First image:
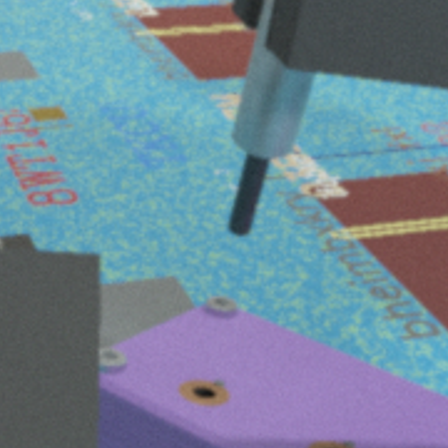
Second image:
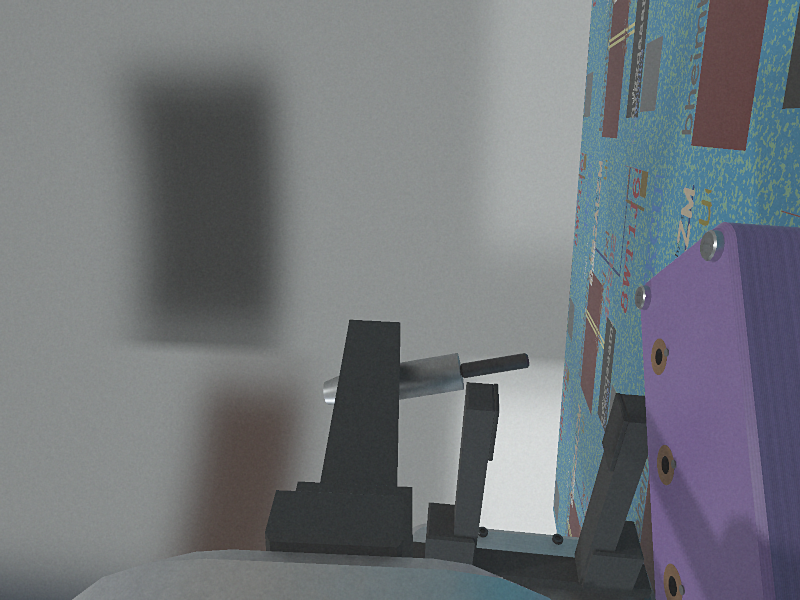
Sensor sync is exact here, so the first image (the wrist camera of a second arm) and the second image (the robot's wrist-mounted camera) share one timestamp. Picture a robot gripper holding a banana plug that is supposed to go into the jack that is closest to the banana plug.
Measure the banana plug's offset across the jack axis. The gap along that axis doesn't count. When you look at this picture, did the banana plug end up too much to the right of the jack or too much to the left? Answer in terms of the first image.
right
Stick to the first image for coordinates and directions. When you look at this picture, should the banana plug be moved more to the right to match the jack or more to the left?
left
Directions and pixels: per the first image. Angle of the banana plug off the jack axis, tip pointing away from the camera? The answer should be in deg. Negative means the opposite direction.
15.7
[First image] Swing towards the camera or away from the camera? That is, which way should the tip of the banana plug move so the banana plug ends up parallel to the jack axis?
Towards
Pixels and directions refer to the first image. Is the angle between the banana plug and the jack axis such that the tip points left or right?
Left
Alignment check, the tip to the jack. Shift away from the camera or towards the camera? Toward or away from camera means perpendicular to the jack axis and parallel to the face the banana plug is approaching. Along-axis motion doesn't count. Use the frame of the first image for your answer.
Away
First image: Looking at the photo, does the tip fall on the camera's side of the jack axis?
Yes
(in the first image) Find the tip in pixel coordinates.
(238,231)
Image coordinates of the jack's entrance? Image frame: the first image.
(204,392)
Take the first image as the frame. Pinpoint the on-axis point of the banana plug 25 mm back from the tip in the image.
(273,101)
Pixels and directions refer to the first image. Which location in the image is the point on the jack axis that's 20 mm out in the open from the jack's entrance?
(221,292)
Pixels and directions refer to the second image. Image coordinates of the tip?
(528,360)
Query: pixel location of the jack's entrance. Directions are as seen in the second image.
(658,356)
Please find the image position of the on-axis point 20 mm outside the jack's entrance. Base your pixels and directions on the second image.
(581,351)
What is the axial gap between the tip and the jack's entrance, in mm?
33 mm
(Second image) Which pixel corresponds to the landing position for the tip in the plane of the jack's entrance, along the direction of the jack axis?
(655,369)
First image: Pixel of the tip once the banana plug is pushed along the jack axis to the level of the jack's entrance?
(208,403)
